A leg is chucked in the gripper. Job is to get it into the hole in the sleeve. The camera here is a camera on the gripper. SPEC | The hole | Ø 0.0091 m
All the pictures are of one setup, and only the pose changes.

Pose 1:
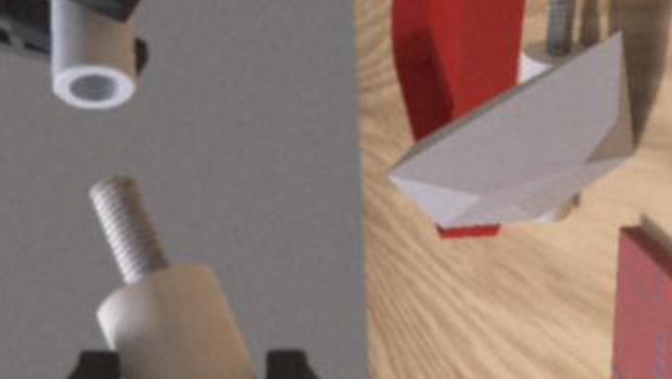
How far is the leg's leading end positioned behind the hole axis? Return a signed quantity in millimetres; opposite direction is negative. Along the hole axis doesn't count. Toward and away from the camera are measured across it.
-1
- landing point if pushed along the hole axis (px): (108, 86)

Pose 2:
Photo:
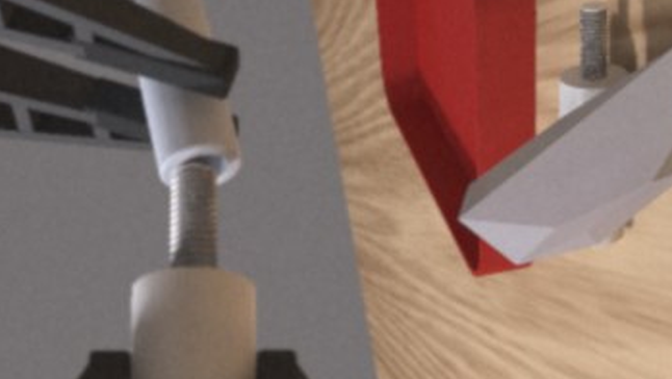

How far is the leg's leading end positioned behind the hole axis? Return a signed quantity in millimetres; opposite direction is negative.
0

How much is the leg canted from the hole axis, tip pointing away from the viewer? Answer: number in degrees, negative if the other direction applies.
-3
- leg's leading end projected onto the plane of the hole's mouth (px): (193, 169)

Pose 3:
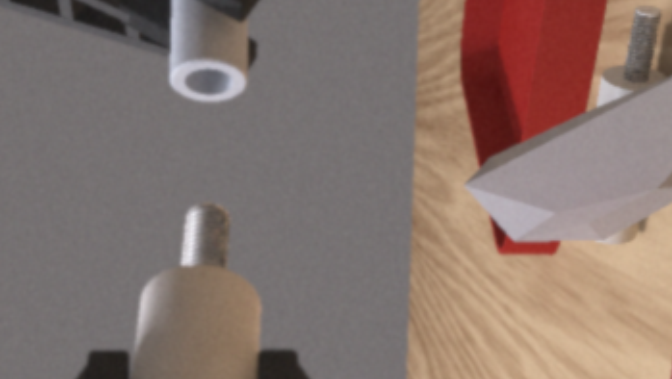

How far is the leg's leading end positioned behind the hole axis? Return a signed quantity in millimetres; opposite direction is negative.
+5

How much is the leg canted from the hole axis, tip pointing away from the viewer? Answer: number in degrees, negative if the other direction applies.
+21
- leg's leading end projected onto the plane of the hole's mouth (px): (210, 95)

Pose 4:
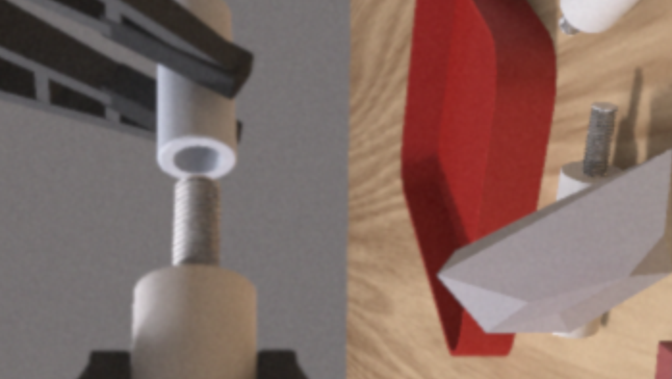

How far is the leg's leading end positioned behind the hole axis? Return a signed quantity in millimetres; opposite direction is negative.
-4

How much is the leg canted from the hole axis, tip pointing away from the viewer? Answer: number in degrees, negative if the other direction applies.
+1
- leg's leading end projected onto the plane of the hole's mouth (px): (197, 146)

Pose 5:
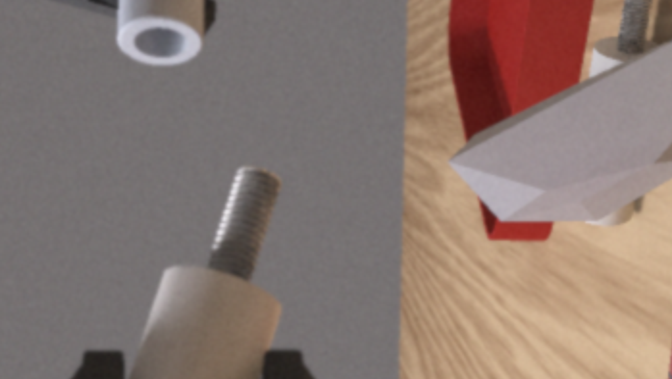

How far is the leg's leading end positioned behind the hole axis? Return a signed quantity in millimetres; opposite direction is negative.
+9

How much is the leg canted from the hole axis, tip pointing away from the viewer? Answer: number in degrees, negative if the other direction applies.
-4
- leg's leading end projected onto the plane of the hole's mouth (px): (258, 71)

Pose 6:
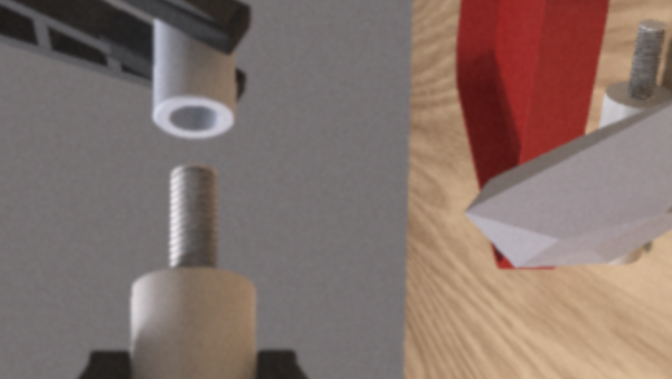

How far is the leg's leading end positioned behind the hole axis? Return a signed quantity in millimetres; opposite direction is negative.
0

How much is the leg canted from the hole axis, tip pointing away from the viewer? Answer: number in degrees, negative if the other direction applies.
0
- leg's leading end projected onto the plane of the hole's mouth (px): (194, 118)
